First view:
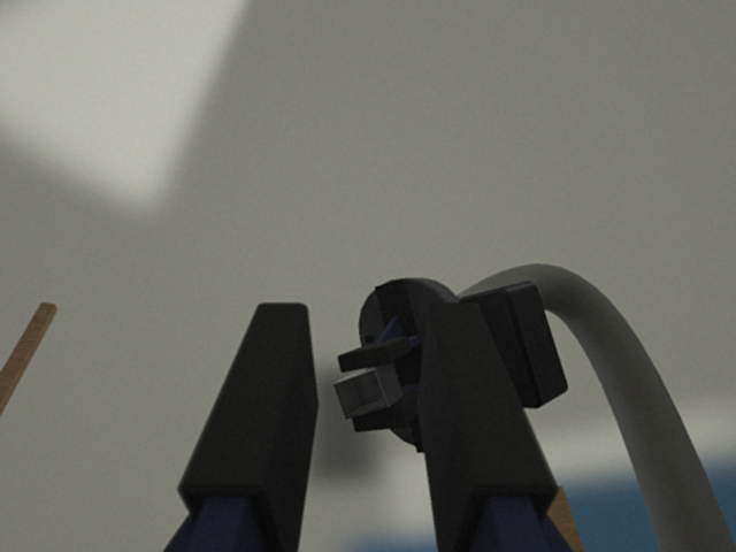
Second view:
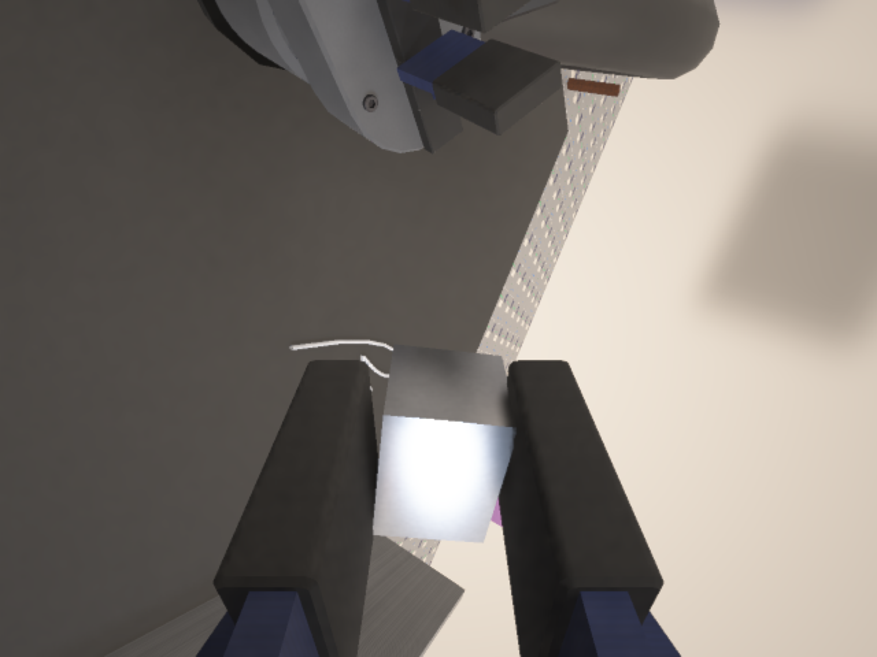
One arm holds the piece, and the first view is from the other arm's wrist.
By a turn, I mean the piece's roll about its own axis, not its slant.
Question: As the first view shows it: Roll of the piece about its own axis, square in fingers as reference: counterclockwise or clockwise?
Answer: Counterclockwise

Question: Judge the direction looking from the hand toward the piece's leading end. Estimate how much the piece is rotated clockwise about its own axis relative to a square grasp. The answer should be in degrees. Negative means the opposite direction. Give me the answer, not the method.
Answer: 8

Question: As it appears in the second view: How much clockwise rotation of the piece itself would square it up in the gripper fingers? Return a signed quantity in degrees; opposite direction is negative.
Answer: -8
